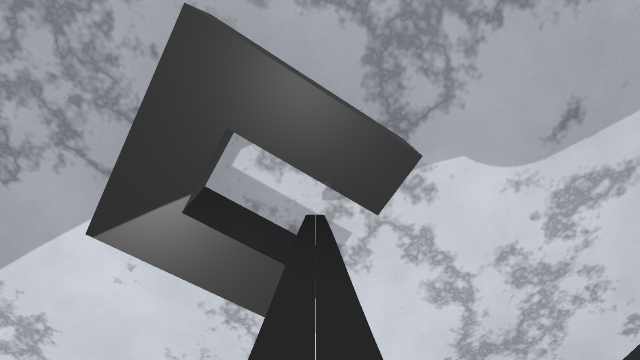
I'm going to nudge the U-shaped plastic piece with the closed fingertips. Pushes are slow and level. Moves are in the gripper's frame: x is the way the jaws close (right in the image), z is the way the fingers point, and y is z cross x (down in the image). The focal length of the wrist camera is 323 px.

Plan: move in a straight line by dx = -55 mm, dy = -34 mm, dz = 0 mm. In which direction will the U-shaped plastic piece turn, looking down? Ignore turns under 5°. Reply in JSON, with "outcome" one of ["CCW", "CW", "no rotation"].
{"outcome": "no rotation"}
